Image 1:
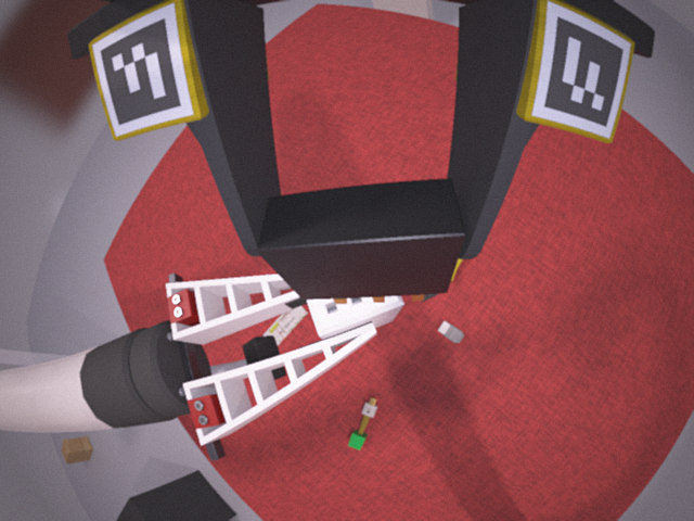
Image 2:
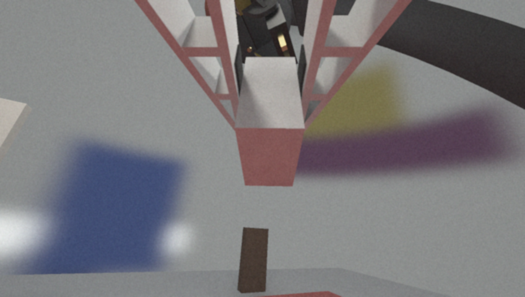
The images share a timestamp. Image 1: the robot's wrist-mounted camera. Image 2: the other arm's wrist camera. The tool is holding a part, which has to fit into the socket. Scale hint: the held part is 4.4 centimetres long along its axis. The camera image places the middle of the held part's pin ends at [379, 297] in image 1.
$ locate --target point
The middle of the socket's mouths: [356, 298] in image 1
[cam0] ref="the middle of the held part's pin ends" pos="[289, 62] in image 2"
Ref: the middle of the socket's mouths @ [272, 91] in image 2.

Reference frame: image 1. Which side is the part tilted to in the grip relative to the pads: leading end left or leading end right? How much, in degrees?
right, 9°
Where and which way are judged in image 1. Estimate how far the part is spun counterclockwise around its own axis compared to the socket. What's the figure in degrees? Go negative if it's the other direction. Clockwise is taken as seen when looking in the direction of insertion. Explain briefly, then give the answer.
Across its leading end, its midline runs from [336, 299] to [423, 294]
Matched to the socket, that would run from [339, 314] to [418, 280]
So it's rolled about 21° clockwise
Answer: -21
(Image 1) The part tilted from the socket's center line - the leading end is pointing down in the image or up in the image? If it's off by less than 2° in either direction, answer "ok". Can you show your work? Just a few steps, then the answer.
Leading end at [379, 297]
30 mm back along its center line: [366, 250]
If it were straight, that would be at [389, 263]
The difference has a component of 13.6 px up in the image
At about 4.25 px/mm, that's 13.6 / 4.25 = 3.2 mm
Its tail end leans asin(3.2 / 30) = 6° that way, so its leading end points down in the image
Answer: down
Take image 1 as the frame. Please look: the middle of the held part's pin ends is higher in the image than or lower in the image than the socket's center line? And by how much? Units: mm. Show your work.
Leading end at [379, 297], socket at [356, 298]
Gap along the axis ≈ 39.9 mm
Pushed straight in, it lands at [372, 319]
Its miss has a component of 21.4 px down in the image
Scale that way ≈ 2.14 px/mm
Offset = 21.4 / 2.14 = 10.0 mm
Answer: lower, 10.0 mm
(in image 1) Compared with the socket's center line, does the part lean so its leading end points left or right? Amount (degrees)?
right, 9°
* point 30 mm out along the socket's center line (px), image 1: [355, 277]
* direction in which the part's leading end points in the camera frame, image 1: [0.20, 0.46, 0.87]
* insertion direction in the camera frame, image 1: [0.04, 0.37, 0.93]
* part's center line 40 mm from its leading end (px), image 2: [279, 32]
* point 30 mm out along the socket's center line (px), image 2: [272, 64]
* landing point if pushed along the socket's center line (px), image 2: [292, 96]
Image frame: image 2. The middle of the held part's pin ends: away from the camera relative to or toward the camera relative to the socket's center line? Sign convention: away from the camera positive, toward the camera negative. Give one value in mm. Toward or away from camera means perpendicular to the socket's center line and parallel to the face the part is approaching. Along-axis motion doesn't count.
4.8
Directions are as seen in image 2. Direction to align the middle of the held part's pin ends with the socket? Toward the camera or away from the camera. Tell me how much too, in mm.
toward, 4.8 mm
